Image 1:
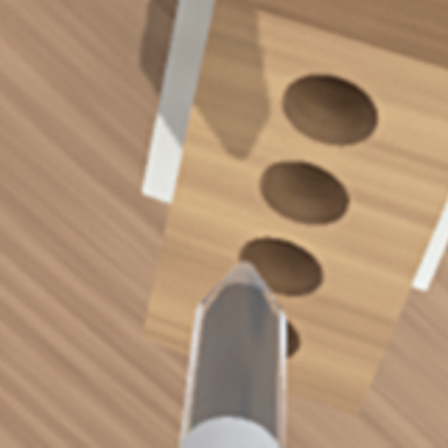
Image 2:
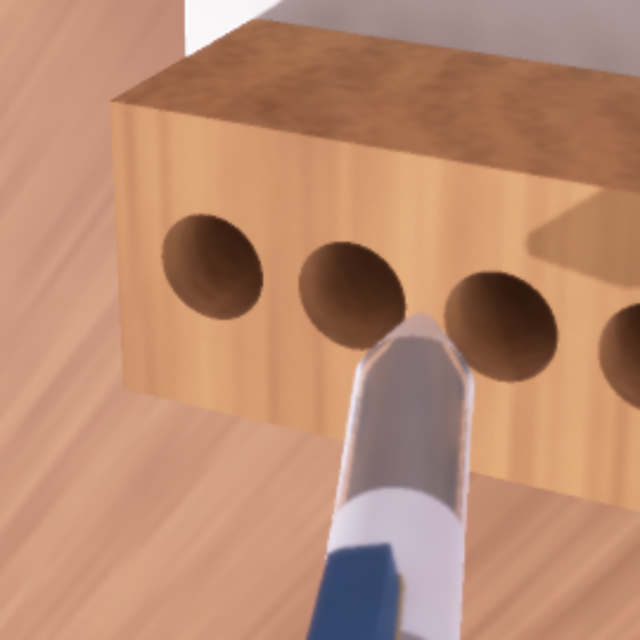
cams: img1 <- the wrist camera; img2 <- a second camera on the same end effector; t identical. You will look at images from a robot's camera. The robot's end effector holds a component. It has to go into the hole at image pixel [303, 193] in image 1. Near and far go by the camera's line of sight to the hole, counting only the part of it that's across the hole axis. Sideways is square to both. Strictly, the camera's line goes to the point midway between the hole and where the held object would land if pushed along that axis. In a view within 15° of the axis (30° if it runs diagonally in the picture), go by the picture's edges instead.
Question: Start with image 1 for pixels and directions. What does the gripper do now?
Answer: Swing the component's back end 8 deg to the left and 19 deg away from the viewer, pivoting on its leading end. Shift the component 5 mm to the right and 4 mm toward the viewer. Then slide it straight in.
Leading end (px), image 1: (244, 270)
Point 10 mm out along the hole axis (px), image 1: (287, 256)
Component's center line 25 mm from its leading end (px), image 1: (233, 419)
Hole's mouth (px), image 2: (500, 327)
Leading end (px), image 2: (420, 323)
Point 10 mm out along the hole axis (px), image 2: (463, 370)
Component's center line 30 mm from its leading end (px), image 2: (398, 534)
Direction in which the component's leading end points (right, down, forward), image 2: [0.05, -0.49, 0.87]
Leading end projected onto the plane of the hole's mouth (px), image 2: (464, 277)
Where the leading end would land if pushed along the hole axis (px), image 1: (263, 201)
